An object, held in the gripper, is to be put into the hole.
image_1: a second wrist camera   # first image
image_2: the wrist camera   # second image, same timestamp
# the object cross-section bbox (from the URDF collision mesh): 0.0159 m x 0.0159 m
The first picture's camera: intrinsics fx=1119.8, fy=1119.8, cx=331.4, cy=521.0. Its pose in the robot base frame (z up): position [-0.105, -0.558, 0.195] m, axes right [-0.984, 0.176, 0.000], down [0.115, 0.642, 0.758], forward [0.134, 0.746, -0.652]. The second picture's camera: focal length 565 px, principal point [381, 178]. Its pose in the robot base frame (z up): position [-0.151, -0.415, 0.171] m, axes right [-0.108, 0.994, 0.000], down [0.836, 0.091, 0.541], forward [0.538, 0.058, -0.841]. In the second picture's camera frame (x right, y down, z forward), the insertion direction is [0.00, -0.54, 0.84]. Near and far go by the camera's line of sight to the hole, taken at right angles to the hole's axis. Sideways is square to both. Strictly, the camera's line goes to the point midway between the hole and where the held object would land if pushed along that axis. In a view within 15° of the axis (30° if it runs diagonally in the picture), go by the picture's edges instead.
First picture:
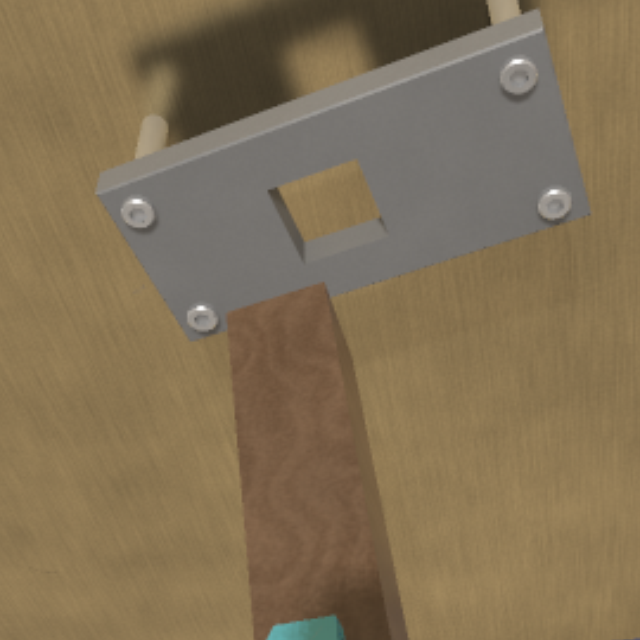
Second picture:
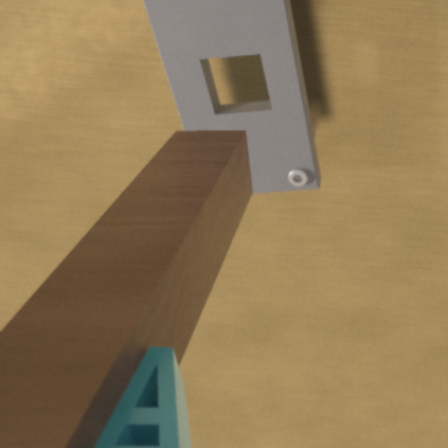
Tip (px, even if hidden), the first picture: [290, 332]
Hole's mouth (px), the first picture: [329, 213]
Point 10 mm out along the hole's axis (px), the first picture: [329, 248]
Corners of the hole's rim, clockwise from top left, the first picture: [267, 190], [356, 158], [389, 236], [304, 264]
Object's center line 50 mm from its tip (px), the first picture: [325, 573]
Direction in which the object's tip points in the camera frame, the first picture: [-0.12, -0.74, 0.67]
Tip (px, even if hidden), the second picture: [216, 160]
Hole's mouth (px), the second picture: [236, 85]
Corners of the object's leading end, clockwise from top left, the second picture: [181, 132], [243, 132], [249, 187], [190, 187]
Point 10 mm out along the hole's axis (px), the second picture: [228, 100]
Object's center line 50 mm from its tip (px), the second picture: [136, 291]
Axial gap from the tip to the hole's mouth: 29.1 mm
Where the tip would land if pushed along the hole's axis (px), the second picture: [242, 107]
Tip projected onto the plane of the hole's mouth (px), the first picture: [294, 225]
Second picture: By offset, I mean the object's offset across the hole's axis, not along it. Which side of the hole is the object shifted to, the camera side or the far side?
The far side, 5.4 mm.
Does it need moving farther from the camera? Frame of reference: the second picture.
No.
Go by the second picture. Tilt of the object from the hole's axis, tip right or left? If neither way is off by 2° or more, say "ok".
Right
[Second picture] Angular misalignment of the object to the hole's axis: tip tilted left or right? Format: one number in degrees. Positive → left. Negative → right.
-3
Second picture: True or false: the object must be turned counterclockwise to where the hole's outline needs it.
True
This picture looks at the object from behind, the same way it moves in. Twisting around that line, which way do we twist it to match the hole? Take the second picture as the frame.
Counterclockwise.
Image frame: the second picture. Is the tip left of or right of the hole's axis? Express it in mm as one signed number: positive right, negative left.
3.8
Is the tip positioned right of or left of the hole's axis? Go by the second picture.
Right
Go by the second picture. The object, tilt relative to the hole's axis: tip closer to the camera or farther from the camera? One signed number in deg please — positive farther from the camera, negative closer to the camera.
6
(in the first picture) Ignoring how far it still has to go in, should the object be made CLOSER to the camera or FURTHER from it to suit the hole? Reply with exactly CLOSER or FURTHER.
CLOSER
